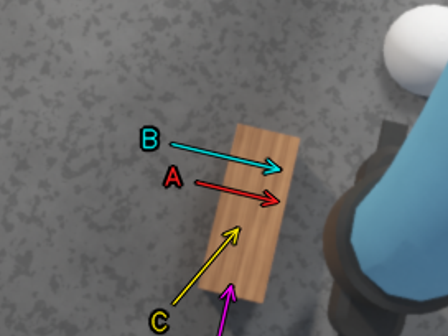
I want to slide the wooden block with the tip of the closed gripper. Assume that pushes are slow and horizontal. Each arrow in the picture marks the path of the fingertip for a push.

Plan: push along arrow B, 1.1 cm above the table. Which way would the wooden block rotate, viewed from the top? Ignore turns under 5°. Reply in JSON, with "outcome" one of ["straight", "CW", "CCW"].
{"outcome": "CW"}
